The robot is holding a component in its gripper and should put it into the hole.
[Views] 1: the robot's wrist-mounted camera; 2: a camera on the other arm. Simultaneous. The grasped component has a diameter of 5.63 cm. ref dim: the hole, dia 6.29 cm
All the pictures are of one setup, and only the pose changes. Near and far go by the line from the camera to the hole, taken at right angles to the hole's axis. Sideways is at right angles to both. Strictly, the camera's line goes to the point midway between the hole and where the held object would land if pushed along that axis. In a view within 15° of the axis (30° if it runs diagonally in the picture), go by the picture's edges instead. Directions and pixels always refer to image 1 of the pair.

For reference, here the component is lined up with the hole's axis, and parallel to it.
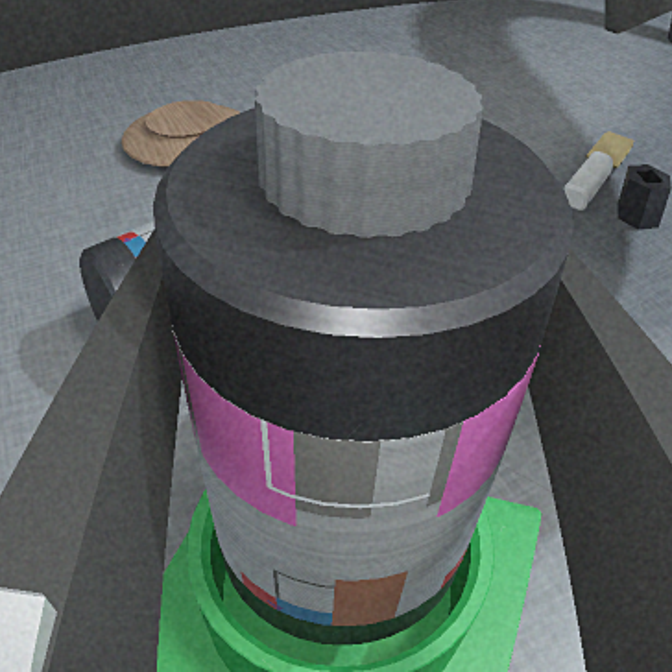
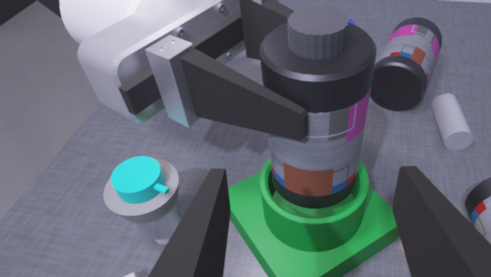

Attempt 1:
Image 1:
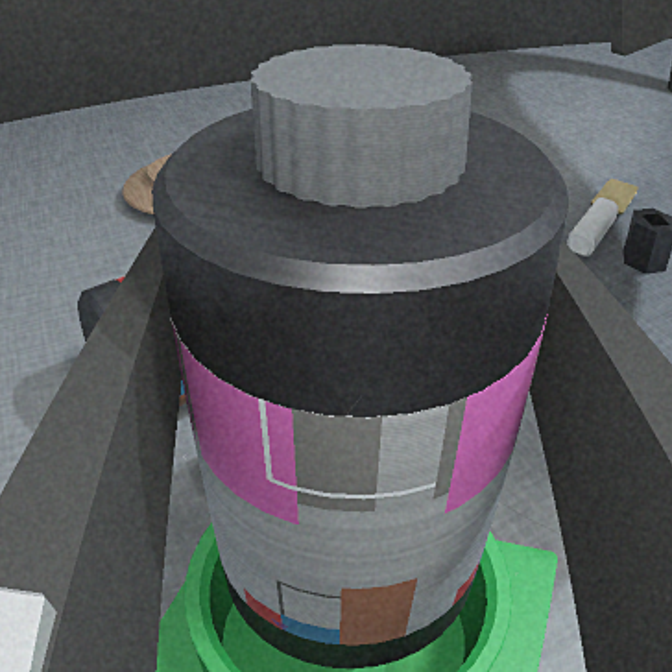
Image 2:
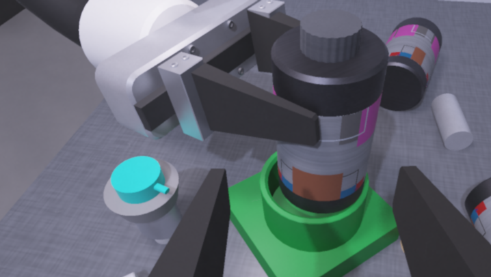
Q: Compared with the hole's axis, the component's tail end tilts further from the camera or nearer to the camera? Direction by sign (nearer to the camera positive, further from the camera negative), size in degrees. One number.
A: 0

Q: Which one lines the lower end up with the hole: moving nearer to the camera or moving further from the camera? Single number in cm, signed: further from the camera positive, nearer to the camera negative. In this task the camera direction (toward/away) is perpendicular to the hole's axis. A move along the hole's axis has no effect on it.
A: -0.6

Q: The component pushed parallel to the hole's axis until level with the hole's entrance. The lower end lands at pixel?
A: (349, 563)

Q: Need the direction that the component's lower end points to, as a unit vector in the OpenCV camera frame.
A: [0.03, 0.87, 0.49]

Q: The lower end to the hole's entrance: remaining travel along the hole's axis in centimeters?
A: 0.1 cm

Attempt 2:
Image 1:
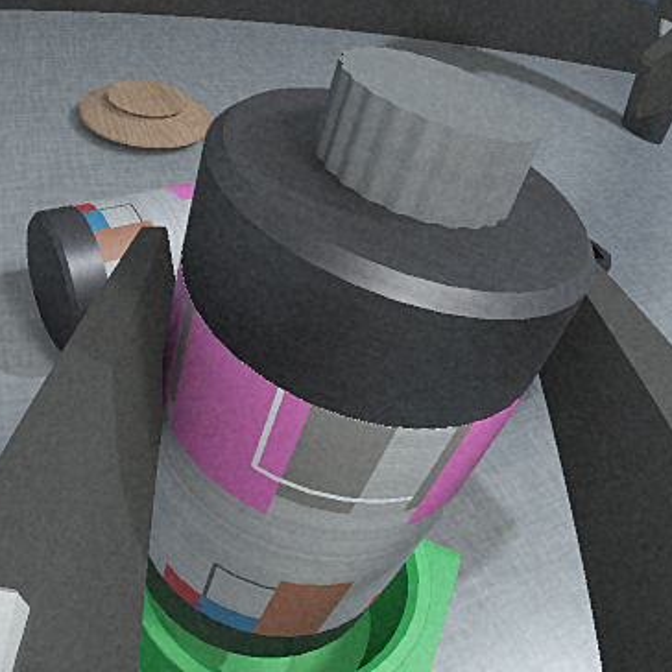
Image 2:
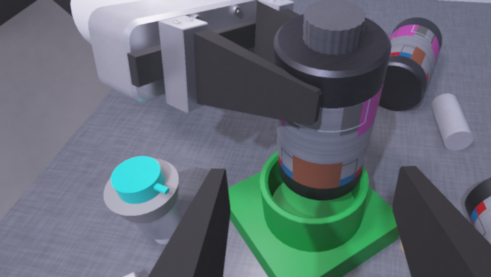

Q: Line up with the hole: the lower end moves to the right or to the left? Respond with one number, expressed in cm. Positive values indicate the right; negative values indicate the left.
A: 0.7

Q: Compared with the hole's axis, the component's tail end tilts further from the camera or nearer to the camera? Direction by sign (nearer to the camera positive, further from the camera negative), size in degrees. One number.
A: -3

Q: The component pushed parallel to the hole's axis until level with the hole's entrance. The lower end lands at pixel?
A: (254, 555)

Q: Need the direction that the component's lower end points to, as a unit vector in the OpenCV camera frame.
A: [-0.26, 0.83, 0.50]

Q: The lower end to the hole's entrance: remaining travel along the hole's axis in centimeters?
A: 0.4 cm

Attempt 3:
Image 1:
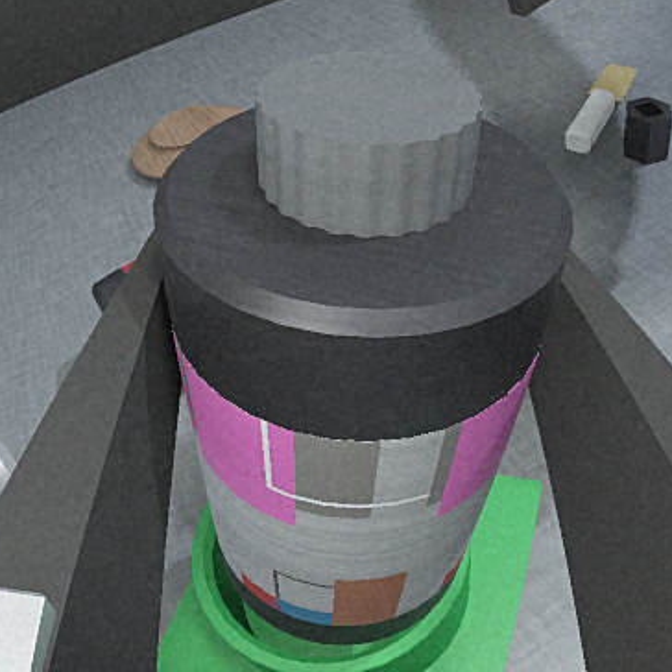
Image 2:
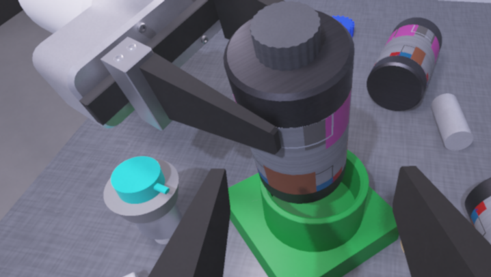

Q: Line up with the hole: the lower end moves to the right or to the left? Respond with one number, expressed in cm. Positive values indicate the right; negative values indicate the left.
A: -0.4

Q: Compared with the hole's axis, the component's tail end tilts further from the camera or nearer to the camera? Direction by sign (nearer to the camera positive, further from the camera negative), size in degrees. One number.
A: 0

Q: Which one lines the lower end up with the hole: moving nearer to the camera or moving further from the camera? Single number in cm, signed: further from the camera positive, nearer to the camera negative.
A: 0.7

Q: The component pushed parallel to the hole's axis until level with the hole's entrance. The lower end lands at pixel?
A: (350, 559)

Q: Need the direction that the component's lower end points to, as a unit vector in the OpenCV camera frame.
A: [0.01, 0.82, 0.57]

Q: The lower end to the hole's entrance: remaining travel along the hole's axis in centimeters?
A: 1.4 cm

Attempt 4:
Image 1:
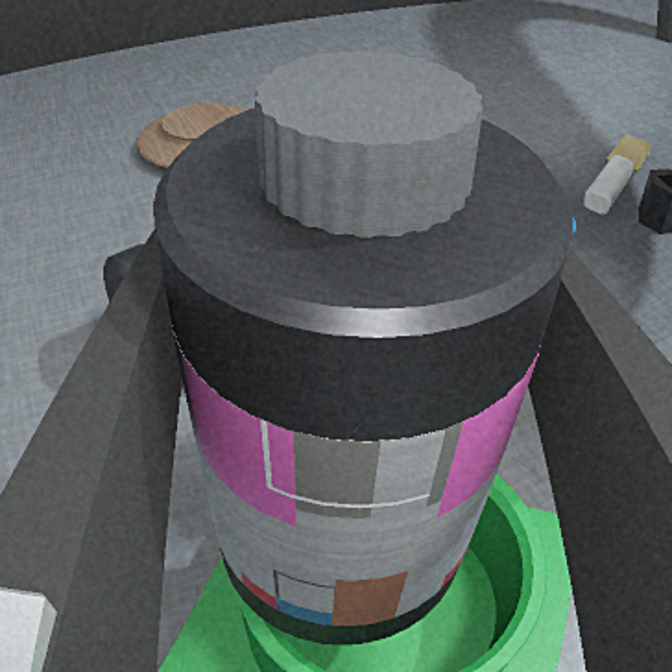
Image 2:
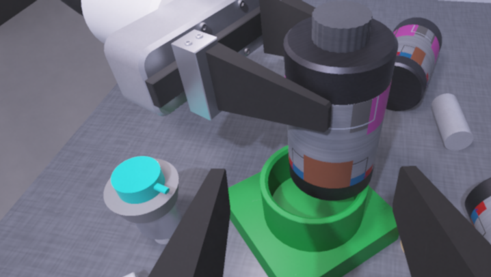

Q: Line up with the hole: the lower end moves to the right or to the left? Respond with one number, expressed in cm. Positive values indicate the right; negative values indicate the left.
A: 1.3

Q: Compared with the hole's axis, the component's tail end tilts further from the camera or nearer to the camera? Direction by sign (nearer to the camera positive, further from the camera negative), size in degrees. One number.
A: 0

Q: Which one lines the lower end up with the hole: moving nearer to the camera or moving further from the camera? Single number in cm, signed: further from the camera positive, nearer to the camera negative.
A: -0.3

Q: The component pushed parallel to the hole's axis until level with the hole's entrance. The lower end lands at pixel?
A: (341, 539)

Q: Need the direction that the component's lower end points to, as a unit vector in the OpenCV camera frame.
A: [0.01, 0.82, 0.57]

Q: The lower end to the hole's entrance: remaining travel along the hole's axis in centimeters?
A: 0.1 cm

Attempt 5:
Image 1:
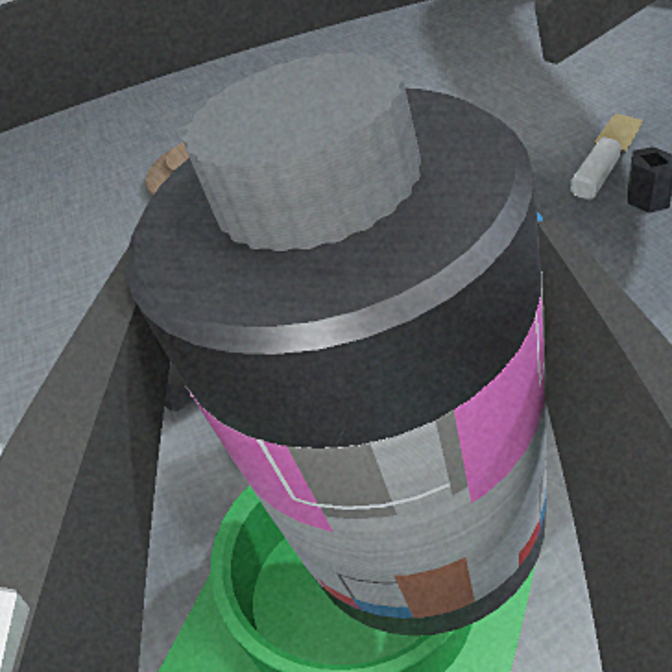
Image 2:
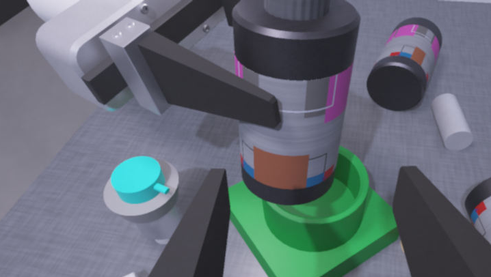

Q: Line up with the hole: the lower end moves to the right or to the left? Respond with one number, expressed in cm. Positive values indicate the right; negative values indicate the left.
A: -2.1

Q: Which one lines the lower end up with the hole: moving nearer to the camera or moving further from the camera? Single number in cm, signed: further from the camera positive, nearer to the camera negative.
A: 0.6

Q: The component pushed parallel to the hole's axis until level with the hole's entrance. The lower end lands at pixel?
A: (425, 563)

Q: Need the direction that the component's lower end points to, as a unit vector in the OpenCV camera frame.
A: [0.27, 0.78, 0.56]

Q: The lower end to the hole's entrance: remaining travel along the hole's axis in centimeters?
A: 2.2 cm
